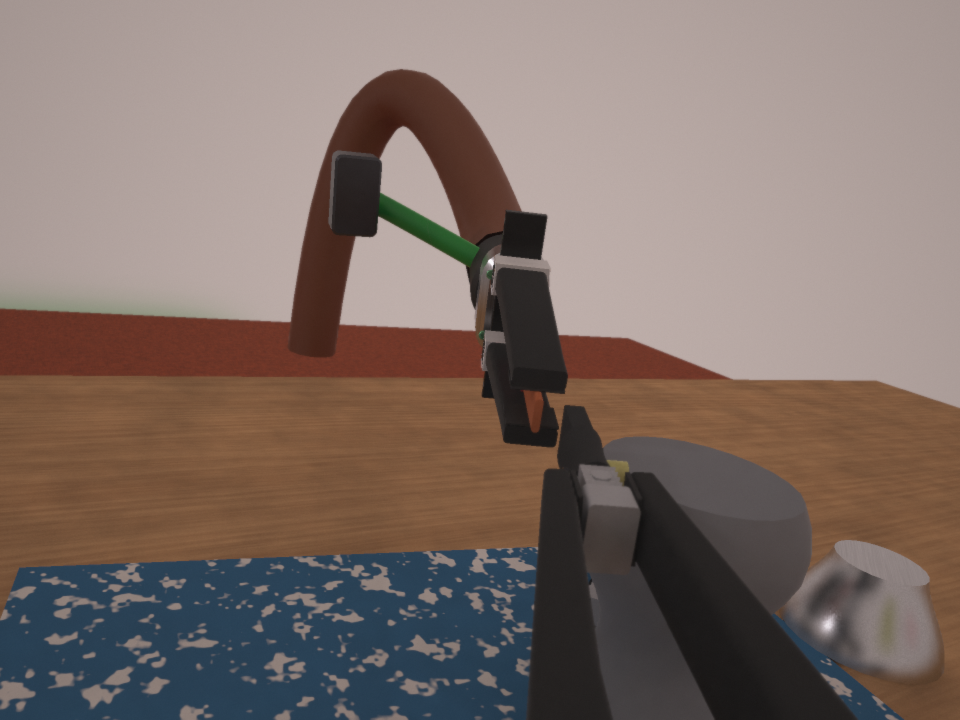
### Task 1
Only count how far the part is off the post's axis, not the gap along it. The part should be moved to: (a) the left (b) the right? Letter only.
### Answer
a
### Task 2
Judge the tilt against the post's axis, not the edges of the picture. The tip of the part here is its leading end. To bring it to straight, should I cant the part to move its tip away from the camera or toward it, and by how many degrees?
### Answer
Tip toward the camera, 3°
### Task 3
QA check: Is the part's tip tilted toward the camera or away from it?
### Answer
The tip is tilted 3° away from the camera.
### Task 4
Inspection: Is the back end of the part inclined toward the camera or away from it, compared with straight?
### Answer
The back end is inclined 3° toward the camera.
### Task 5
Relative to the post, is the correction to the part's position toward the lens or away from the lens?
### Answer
Toward the lens
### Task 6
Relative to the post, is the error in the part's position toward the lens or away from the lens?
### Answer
Away from the lens
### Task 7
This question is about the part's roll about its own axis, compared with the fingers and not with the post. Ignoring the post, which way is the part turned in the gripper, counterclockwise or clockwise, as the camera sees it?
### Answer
It's turned clockwise in the gripper.
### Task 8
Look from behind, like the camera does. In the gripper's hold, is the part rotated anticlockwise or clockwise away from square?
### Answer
It's rotated clockwise by 3 degrees.
